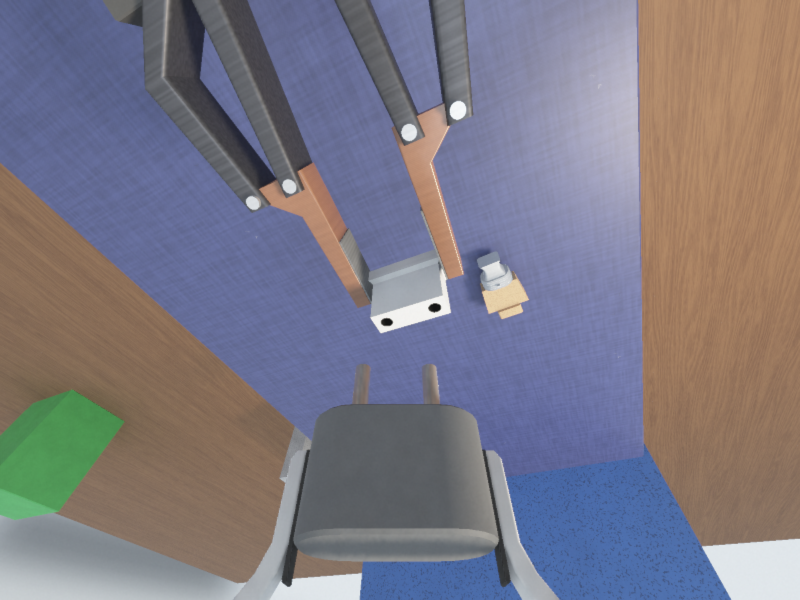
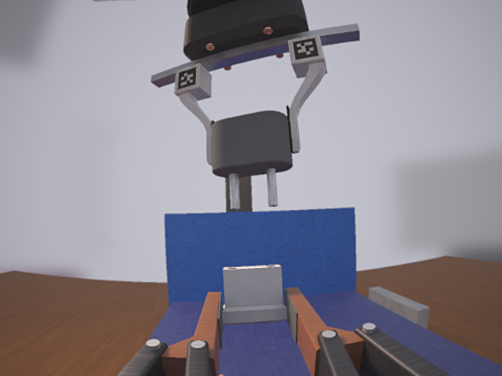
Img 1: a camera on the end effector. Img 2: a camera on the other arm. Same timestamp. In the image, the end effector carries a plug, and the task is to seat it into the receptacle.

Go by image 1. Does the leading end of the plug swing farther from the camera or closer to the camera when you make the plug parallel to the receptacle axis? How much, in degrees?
0°
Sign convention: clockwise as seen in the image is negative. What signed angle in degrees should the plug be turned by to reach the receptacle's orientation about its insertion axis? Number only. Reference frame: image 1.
23
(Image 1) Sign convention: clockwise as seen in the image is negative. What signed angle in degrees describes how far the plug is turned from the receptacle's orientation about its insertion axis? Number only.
-23
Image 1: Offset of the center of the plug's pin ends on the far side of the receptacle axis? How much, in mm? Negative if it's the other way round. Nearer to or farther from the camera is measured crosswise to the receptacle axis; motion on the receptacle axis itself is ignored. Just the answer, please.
-7.7
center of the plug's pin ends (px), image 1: (396, 367)
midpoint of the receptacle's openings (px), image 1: (410, 315)
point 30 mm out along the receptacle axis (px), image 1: (413, 385)
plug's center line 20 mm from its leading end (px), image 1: (396, 433)
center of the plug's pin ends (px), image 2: (253, 208)
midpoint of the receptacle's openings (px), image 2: (251, 267)
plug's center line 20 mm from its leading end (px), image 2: (251, 167)
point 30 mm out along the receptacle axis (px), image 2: (248, 207)
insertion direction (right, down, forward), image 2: [0.05, 0.98, -0.18]
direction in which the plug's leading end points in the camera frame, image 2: [0.05, 0.98, -0.18]
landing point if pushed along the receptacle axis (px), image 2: (256, 268)
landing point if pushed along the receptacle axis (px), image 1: (396, 300)
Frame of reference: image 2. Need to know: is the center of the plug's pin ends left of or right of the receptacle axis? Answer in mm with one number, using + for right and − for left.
+2.4
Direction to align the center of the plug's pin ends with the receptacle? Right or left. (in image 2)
left
